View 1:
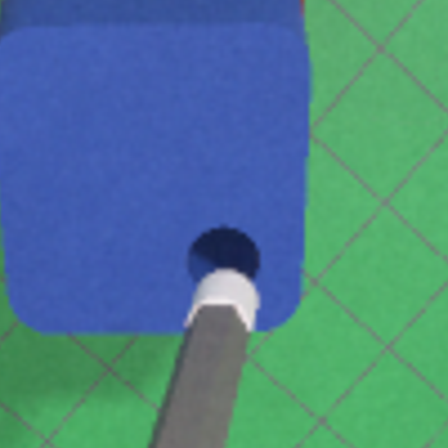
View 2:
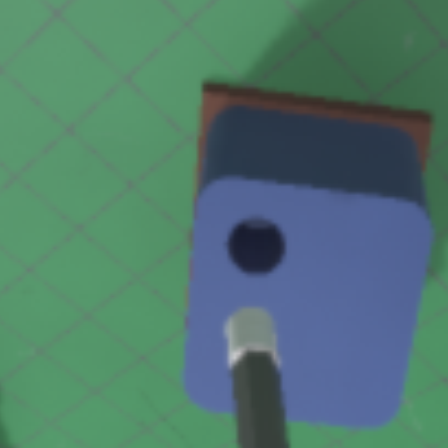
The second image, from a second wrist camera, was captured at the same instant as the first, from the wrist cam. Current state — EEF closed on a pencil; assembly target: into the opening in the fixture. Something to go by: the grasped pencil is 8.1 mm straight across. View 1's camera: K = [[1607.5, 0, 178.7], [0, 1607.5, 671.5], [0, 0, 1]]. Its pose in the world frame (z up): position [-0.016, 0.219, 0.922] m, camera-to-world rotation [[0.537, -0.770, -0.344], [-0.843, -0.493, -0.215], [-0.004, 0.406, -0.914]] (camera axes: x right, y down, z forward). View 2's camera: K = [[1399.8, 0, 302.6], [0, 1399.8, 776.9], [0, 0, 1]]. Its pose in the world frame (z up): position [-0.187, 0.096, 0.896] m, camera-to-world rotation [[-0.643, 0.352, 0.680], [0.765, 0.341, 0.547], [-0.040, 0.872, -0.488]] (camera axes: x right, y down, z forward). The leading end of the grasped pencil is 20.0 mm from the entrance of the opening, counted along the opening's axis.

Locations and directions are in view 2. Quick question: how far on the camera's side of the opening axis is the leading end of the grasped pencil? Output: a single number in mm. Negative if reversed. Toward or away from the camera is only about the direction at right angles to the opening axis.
-5.3
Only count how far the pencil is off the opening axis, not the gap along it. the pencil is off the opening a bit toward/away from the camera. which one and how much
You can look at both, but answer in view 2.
away, 5.3 mm
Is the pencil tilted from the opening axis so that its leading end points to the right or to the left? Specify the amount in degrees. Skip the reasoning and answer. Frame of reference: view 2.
Left, 6 deg
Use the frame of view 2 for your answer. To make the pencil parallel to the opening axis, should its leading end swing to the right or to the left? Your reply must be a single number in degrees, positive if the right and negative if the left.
6
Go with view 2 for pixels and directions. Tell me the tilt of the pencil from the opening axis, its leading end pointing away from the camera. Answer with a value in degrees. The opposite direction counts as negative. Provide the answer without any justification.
-10
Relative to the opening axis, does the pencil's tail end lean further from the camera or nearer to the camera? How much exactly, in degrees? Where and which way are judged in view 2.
Further, 10 deg
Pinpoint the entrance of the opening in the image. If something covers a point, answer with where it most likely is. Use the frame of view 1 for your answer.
(223, 261)
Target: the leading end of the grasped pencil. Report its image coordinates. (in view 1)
(226, 298)
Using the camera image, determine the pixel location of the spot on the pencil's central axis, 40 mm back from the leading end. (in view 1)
(193, 422)
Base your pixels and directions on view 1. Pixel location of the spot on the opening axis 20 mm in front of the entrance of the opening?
(226, 334)
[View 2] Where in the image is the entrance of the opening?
(256, 246)
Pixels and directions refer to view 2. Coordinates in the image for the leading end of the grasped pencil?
(250, 323)
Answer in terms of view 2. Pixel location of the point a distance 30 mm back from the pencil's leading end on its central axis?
(263, 439)
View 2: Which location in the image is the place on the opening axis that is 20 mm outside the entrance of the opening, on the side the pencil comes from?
(253, 294)
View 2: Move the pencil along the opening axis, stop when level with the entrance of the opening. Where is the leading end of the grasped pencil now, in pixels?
(253, 275)
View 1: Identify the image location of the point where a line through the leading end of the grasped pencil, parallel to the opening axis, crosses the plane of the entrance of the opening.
(223, 226)
